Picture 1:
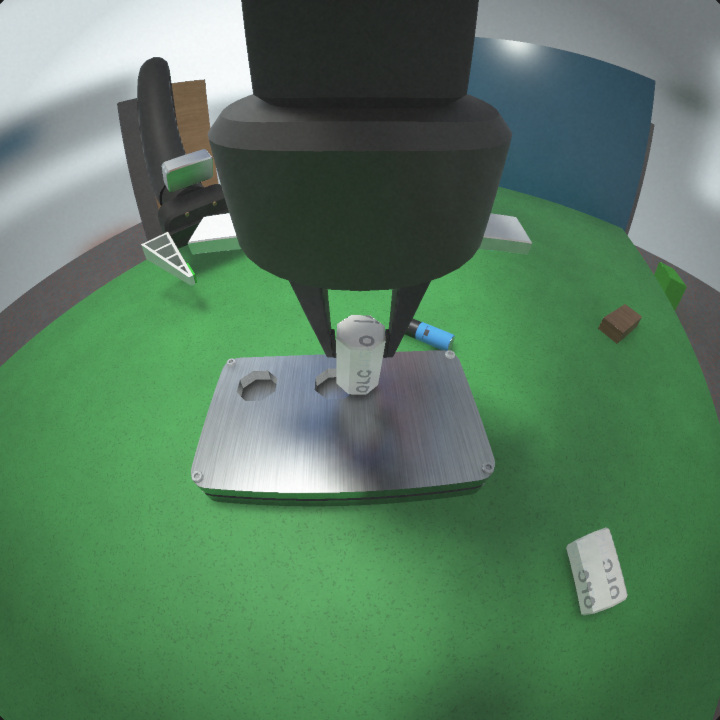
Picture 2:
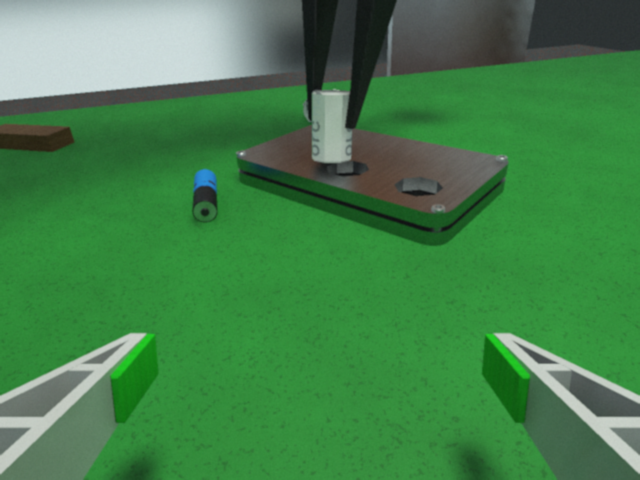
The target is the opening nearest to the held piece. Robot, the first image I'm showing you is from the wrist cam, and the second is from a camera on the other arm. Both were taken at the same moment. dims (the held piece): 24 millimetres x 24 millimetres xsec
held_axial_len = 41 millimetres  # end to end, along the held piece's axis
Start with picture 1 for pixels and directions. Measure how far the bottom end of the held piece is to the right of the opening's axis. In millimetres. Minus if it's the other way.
+12.9
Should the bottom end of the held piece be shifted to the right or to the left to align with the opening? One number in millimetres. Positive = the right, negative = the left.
-12.9
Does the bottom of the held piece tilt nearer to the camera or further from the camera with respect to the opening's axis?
further
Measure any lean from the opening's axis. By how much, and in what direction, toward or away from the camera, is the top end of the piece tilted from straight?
8° toward the camera
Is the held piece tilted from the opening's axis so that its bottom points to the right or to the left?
left
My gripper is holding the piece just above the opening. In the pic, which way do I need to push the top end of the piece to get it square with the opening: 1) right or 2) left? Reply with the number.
2
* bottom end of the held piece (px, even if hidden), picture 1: (357, 378)
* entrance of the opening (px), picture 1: (335, 383)
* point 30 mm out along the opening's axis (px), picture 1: (332, 344)
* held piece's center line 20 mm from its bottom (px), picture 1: (359, 356)
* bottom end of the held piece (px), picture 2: (331, 159)
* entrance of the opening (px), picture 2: (347, 168)
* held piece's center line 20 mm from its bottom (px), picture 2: (331, 126)
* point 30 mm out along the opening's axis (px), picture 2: (347, 119)
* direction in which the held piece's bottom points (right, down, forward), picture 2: [-0.01, 0.93, 0.38]
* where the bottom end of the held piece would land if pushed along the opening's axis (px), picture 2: (331, 164)
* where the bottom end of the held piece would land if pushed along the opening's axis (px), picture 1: (357, 382)
